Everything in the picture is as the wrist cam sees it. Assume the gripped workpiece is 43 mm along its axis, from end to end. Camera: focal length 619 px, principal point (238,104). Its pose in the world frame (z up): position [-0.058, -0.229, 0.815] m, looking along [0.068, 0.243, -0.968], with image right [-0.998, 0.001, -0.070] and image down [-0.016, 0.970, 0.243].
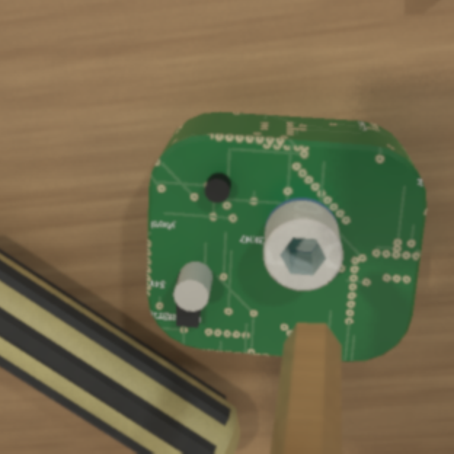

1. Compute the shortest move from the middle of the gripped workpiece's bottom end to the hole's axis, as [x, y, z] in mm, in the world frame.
[0.3, 2.4, 0.0]
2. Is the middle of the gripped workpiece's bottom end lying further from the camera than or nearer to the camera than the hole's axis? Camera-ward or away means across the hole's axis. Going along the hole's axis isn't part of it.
nearer
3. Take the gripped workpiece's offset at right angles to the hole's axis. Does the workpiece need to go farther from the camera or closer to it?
Farther from the camera, by 2.4 mm.
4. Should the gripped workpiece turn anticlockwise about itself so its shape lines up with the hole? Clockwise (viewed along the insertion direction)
no
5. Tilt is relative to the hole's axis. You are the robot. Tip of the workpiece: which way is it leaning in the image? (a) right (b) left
a
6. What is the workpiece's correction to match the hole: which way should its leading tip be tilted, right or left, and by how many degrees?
Left, 5 degrees
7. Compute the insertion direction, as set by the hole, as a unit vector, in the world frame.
[0.00, 0.00, -1.00]
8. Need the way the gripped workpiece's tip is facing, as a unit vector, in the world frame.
[-0.08, -0.05, -1.00]
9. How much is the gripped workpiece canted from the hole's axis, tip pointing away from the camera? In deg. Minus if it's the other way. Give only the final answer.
-3
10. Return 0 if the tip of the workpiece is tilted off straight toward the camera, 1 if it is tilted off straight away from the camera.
0
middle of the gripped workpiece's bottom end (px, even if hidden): (312,342)
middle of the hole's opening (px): (303,256)
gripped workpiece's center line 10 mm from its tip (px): (308,405)
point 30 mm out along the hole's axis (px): (311,384)
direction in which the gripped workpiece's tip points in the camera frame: [0.15, -0.29, 0.94]
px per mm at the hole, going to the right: 6.3
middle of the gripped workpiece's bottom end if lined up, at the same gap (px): (309,360)
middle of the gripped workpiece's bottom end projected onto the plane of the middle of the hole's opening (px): (305,242)
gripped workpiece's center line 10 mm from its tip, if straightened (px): (317,402)
